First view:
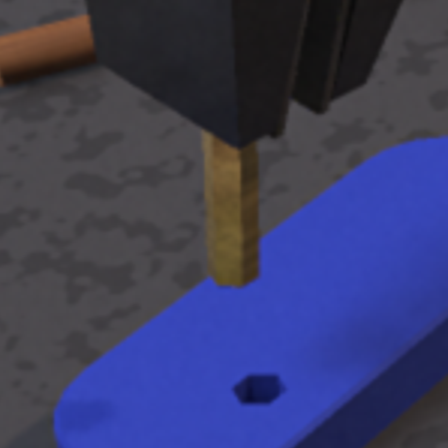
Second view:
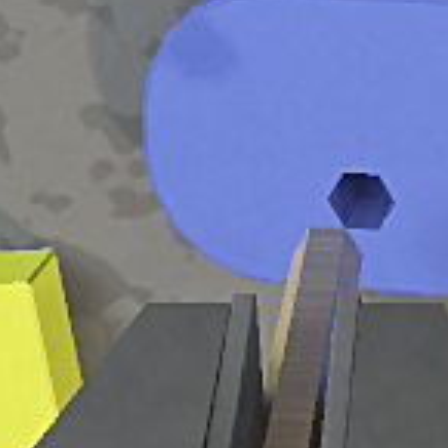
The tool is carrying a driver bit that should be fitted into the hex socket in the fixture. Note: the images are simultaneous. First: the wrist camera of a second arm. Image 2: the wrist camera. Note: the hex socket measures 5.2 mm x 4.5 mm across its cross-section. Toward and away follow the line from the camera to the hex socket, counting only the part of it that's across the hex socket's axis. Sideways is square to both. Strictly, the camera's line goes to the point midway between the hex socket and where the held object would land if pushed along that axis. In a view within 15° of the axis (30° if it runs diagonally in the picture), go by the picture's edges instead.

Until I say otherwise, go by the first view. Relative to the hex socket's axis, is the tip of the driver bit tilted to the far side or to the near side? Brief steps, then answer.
If it were straight, the driver bit would be seen about 55° from end-on
It's seen about 61° from end-on
Its rear end leans 61 - 55 = 6° to the far side, so its tip points to the near side
Final answer: near side
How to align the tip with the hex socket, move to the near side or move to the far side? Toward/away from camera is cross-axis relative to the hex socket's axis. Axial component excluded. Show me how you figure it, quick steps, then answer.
The first view: tip at (233, 277), hex socket at (259, 389)
The second view: tip at (328, 253), hex socket at (361, 201)
Let g be the gap along the axis, d the offset away from the first view's camera, and s the offset to the right in the first view
s ≈ -1.0 mm
In the first view it looks 10.1 mm out along the axis: 0.79 g + 0.61 d = 10.1
In the second view it looks 4.1 mm out along the axis: 0.45 g - 0.83 d + 0.32 s = 4.1
Solving: g = 11.9 mm, d = 1.1 mm
Final answer: near side
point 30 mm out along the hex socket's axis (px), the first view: (223, 108)
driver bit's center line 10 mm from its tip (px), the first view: (231, 177)
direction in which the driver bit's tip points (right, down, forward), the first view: [-0.03, 0.86, 0.50]
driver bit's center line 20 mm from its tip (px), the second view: (301, 402)
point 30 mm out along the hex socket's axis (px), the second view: (261, 408)
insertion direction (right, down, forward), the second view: [0.11, -0.30, 0.95]
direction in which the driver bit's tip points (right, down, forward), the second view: [-0.02, -0.29, 0.96]
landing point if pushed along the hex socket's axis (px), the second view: (362, 183)
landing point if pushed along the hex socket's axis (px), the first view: (247, 383)
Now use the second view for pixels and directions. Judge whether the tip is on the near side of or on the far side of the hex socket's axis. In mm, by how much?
near side, 1.4 mm
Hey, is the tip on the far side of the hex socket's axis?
no
